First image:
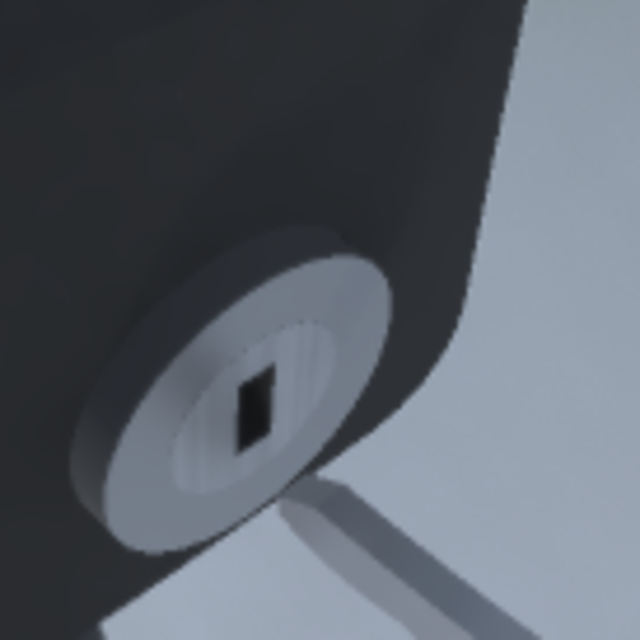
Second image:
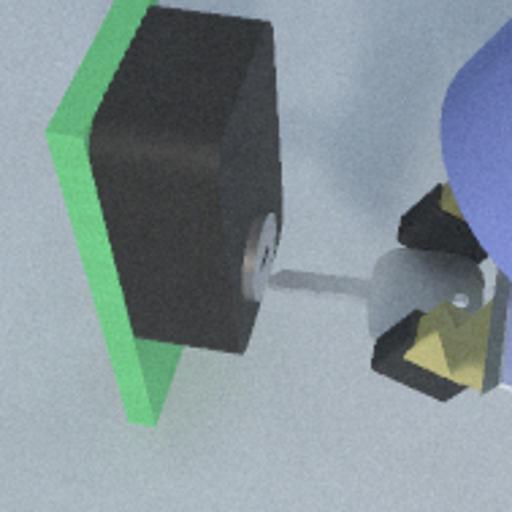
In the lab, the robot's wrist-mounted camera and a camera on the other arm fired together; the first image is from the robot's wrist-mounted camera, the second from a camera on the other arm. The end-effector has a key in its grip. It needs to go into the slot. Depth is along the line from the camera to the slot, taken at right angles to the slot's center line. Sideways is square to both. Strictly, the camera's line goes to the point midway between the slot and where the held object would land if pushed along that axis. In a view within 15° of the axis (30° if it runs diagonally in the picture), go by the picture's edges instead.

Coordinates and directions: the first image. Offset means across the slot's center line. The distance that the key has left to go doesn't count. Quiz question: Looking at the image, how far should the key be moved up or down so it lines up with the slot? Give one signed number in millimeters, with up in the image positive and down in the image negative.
+2.1 mm
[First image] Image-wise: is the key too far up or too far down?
Too far down
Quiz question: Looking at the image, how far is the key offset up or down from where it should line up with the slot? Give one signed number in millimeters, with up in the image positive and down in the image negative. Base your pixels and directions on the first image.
-2.1 mm
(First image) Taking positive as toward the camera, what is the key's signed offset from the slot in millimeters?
-6.1 mm
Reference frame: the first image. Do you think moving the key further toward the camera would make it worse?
No
